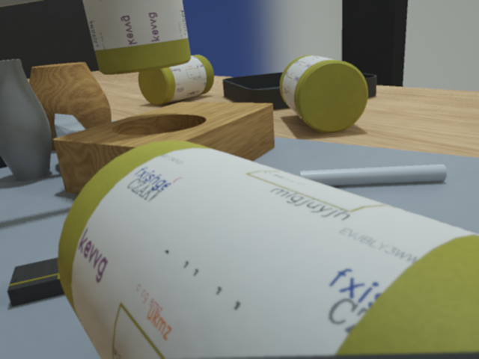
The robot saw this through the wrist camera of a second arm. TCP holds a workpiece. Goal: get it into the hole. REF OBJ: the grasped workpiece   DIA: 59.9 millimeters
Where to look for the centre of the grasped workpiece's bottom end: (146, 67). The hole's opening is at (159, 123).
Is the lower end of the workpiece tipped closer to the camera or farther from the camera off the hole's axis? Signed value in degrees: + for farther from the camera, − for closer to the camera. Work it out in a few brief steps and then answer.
If it were straight, the workpiece would be seen about 87° from end-on
It's seen about 86° from end-on
Its tail end leans 87 - 86 = 1° closer to the camera, so its lower end points farther from the camera
So: 1
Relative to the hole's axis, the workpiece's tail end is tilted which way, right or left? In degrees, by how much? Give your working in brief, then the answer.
Lower end at (146, 67)
30 mm back along its center line: (137, 19)
If it were straight, that would be at (139, 19)
The difference has a component of 2.5 px left
At about 1.6 px/mm, that's 2.5 / 1.6 = 1.6 mm
Its tail end leans asin(1.6 / 30) = 3° that way, so its lower end points right
So: left, 3°
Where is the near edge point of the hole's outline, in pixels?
(161, 133)
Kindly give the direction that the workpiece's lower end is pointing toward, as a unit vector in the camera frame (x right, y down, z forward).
[0.12, 0.93, 0.35]
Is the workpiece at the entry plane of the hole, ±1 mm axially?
no
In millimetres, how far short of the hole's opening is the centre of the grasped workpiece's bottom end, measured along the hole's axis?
35.2 mm
